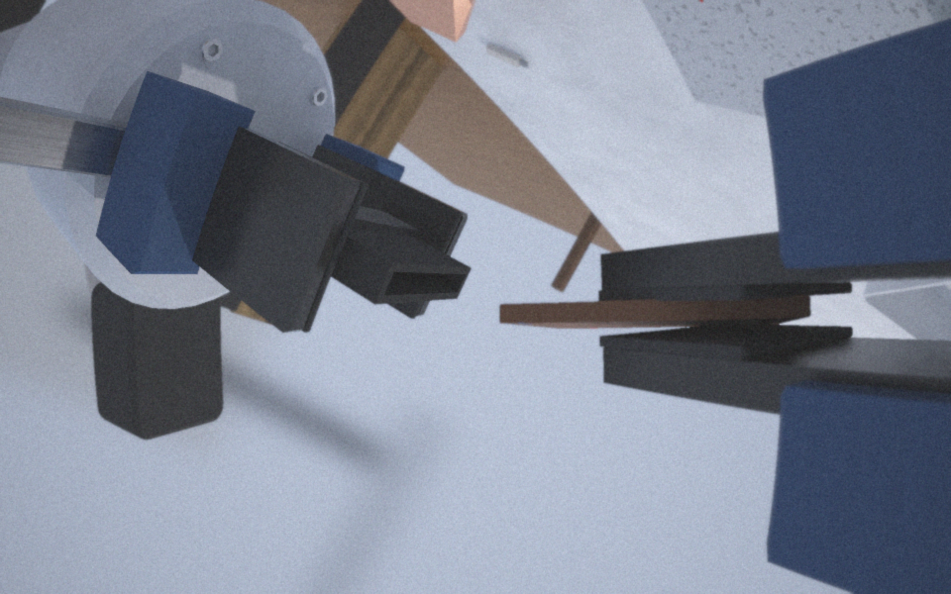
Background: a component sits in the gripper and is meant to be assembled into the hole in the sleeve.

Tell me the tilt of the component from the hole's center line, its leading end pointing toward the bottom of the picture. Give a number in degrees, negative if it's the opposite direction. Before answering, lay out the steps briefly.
Leading end at (534,318)
30 mm back along its center line: (775,313)
If it were straight, that would be at (740,432)
The difference has a component of 117.0 px toward the top of the picture
At about 8.35 px/mm, that's 117.0 / 8.35 = 14.0 mm
Its tail end leans asin(14.0 / 30) = 28° that way, so its leading end points toward the bottom of the picture
Final answer: 28
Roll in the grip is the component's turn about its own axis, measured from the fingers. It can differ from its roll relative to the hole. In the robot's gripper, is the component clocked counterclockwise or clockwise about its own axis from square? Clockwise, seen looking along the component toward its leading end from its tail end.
clockwise
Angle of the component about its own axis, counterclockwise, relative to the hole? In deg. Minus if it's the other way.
-5
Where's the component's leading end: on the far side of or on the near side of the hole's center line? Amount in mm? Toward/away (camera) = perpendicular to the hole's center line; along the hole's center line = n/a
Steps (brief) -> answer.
Leading end at (534,318), hole at (430,283)
Gap along the axis ≈ 20.4 mm
Pushed straight in, it lands at (408,249)
Its miss has a component of 35.1 px to the near side
Scale that way ≈ 2.85 px/mm
Offset = 35.1 / 2.85 = 12.3 mm
Final answer: near side, 12.3 mm
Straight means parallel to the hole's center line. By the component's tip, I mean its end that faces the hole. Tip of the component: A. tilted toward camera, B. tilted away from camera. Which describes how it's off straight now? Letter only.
B
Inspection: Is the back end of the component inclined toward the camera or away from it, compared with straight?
The back end is inclined 10° toward the camera.
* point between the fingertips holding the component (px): (669,313)
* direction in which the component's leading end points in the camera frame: [-0.91, 0.03, 0.42]
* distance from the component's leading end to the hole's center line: 12.7 mm
